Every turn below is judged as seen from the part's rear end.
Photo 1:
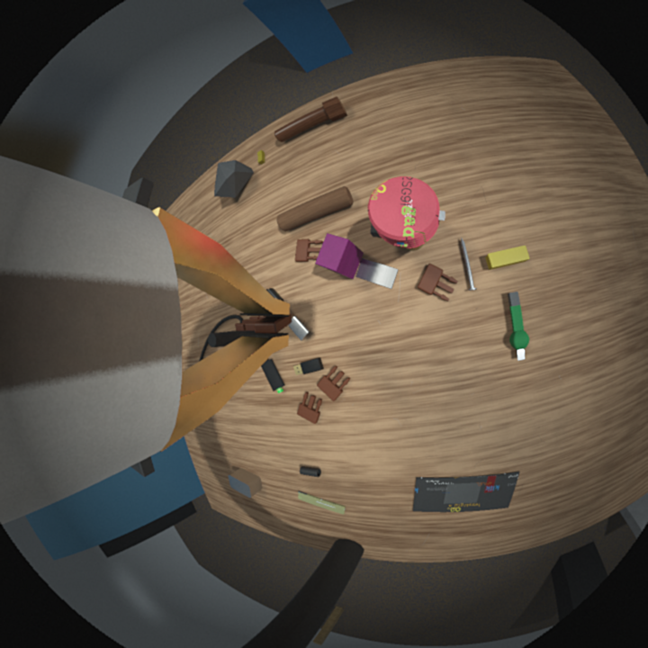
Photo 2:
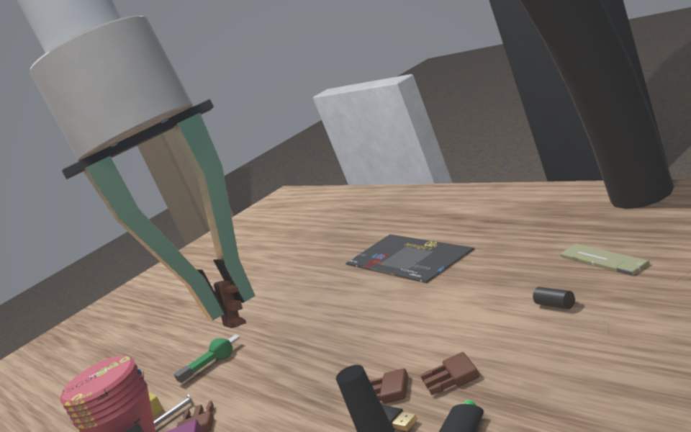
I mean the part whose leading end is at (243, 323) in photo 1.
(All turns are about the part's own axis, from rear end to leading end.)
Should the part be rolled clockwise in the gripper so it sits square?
yes
